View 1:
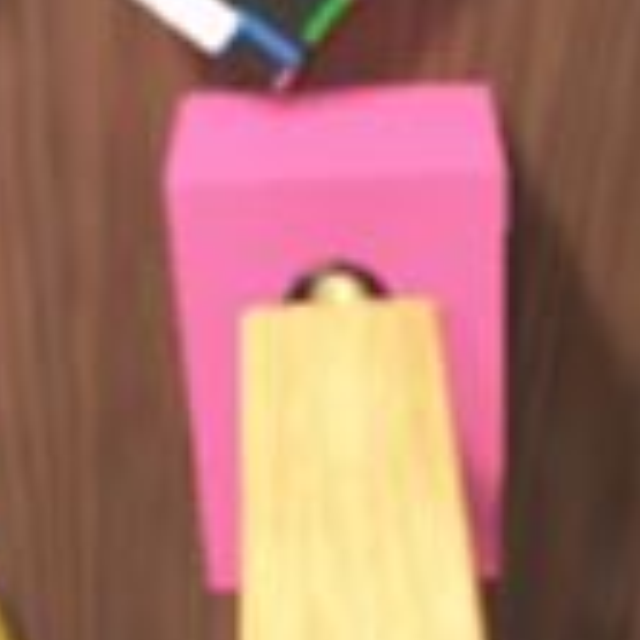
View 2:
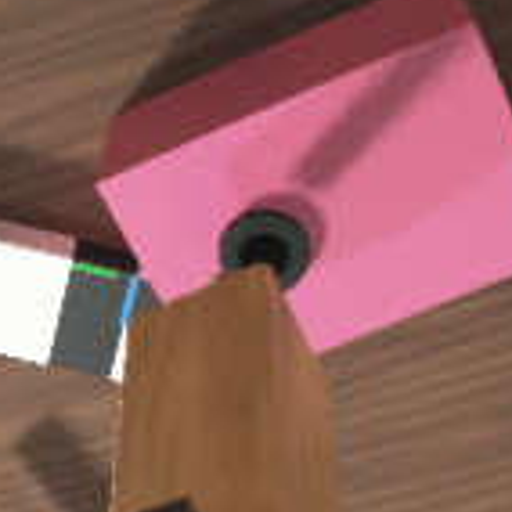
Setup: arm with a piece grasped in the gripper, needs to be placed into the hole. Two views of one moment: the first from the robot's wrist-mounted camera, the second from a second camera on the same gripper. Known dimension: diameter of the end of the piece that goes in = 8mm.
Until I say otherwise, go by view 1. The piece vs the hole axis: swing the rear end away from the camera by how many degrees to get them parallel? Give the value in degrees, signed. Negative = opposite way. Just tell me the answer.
-1

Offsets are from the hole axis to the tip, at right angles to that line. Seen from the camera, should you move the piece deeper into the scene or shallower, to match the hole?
Deeper

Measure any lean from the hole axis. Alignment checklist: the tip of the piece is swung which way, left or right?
left
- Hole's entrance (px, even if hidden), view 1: (338, 319)
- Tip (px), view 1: (338, 301)
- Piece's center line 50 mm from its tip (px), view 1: (352, 505)
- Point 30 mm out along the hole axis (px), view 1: (338, 425)
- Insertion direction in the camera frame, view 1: [-0.02, -0.59, 0.81]
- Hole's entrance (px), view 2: (264, 256)
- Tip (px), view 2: (226, 290)
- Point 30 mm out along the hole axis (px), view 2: (268, 339)
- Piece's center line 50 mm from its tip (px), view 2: (228, 441)
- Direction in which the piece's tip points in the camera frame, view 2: [-0.01, -0.53, 0.85]
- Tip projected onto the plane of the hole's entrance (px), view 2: (227, 270)
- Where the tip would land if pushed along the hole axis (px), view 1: (338, 275)
